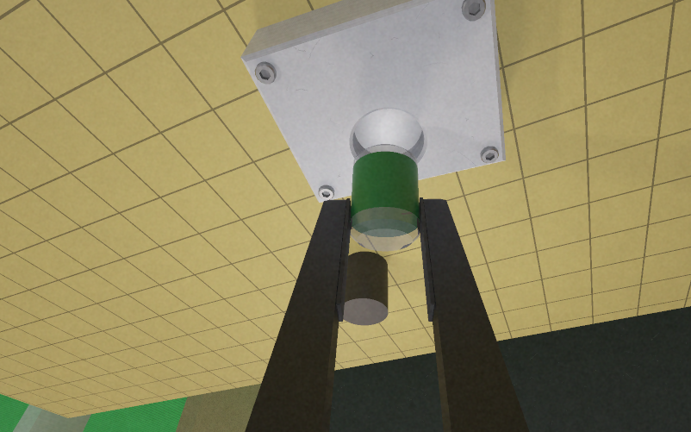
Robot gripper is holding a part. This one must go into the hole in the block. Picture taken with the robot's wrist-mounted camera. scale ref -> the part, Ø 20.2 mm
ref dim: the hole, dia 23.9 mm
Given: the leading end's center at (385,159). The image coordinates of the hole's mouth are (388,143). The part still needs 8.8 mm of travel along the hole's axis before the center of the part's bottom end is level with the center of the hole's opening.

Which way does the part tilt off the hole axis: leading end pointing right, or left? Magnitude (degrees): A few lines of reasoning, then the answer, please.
Leading end at (385,159)
20 mm back along its center line: (384,216)
If it were straight, that would be at (385,201)
The difference has a component of 1.2 px left
At about 3.46 px/mm, that's 1.2 / 3.46 = 0.3 mm
Its back end leans asin(0.3 / 20) = 1° that way, so its leading end points right
Answer: right, 1°
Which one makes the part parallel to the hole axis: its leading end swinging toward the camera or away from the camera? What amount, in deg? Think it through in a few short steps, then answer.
If it were straight, the part would be seen about 35° from end-on
It's seen about 55° from end-on
Its back end leans 55 - 35 = 20° away from the camera, so its leading end points toward the camera
Answer: away, 20°
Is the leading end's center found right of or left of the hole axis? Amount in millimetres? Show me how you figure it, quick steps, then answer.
Leading end at (385,159), hole at (388,143)
Gap along the axis ≈ 8.8 mm
Pushed straight in, it lands at (385,144)
Its miss has a component of 3.1 px left
Scale that way ≈ 3.01 px/mm
Offset = 3.1 / 3.01 = 1.0 mm
Answer: left, 1.0 mm
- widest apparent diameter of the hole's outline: 72 px
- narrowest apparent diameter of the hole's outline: 62 px
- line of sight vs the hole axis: 33°
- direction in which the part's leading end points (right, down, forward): [0.02, -0.92, 0.40]
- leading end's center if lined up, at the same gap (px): (388,159)
